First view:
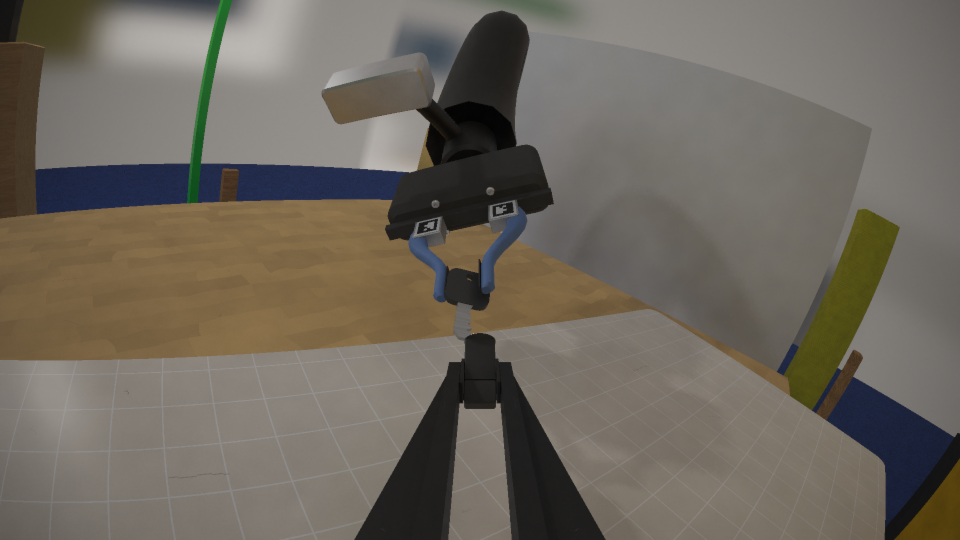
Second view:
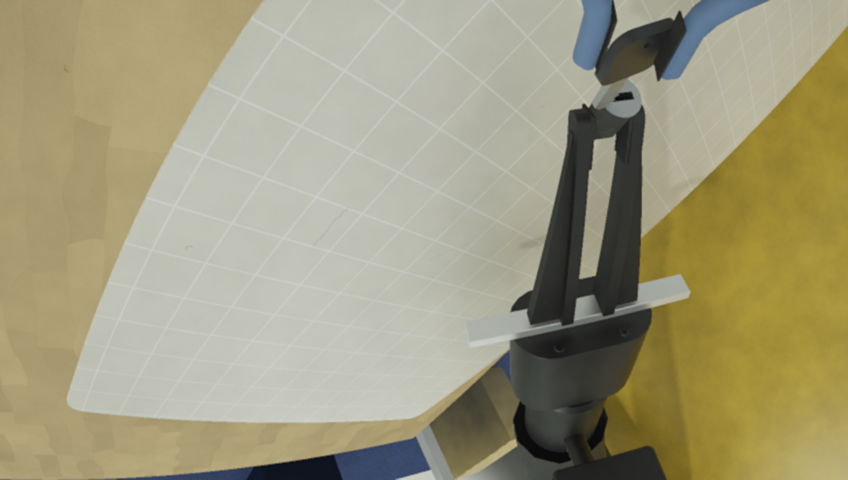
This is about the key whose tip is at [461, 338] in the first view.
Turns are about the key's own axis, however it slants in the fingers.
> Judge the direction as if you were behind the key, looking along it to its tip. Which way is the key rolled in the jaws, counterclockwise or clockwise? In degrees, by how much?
Counterclockwise, 30.2°
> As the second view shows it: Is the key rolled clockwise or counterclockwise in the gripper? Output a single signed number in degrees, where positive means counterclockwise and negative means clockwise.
30.2
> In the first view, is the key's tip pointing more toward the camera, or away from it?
Toward
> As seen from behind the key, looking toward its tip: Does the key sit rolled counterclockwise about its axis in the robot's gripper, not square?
Yes
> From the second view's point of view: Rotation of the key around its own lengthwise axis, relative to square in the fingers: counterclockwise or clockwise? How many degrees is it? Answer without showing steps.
Counterclockwise, 30.2°
